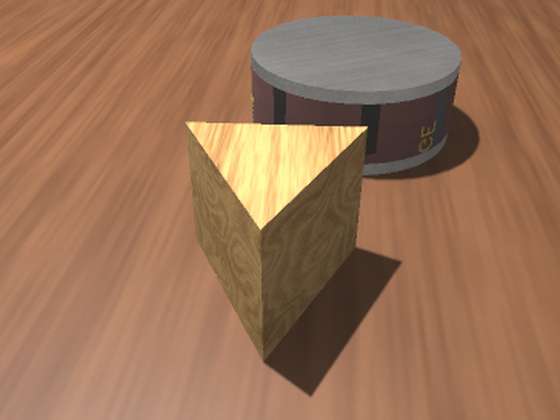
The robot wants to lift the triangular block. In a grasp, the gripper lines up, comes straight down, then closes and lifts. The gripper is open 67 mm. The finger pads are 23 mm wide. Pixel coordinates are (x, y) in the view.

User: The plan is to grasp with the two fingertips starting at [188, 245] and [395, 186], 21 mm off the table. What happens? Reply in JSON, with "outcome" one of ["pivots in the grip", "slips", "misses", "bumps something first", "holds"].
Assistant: {"outcome": "holds"}
